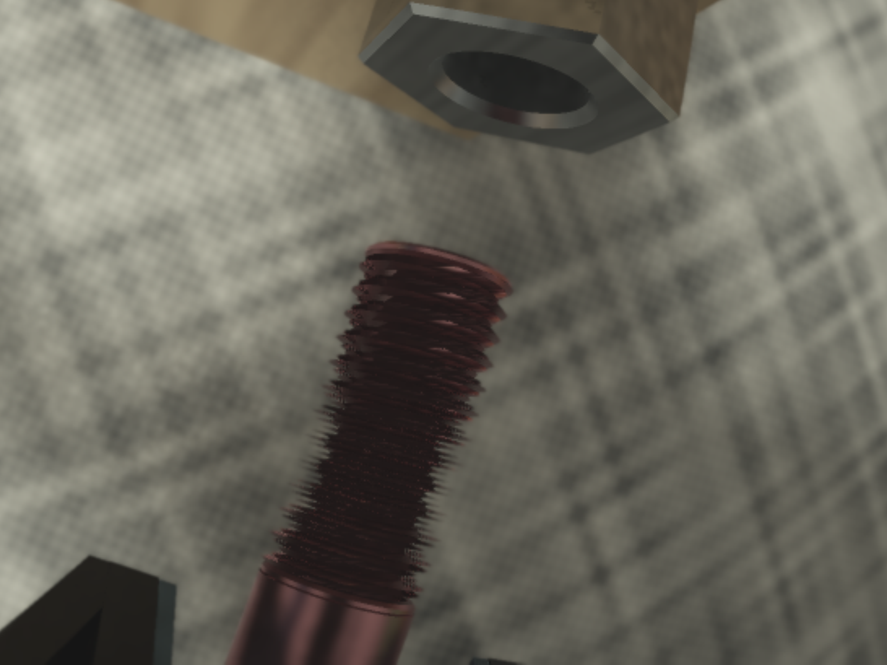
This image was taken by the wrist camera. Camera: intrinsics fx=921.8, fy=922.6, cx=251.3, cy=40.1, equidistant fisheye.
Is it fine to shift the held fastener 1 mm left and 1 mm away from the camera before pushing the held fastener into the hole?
No. That move goes the wrong way. Tilt the held fastener's back end 3° away from the camera, pivoting on its tip. Shift the held fastener 1 mm right and 1 mm away from the camera. Then guide it straight in.
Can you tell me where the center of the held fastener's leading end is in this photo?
(439, 266)
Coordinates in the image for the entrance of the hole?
(512, 92)
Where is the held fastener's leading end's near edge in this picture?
(443, 247)
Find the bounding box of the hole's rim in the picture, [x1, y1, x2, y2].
[439, 57, 586, 124]
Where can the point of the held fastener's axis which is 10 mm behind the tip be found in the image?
(381, 458)
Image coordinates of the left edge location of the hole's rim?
(439, 73)
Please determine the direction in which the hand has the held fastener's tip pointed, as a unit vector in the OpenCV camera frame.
[0.32, -0.86, 0.39]
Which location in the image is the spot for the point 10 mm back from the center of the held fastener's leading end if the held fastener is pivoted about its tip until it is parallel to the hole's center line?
(377, 457)
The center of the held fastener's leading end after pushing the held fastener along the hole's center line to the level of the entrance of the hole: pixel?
(492, 80)
